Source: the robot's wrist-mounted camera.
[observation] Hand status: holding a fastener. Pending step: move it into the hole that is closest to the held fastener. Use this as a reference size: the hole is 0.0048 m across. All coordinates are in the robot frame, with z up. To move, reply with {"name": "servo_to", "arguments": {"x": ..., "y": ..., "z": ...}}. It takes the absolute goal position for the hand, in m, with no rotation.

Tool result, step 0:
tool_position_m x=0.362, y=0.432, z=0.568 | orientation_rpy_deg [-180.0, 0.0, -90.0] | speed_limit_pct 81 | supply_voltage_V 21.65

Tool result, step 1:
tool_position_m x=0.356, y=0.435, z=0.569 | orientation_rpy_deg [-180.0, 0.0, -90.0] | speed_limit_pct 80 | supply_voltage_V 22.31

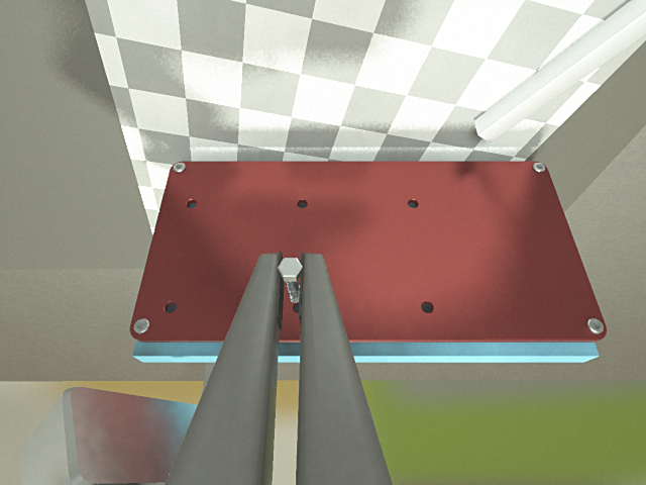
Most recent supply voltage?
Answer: 22.31 V
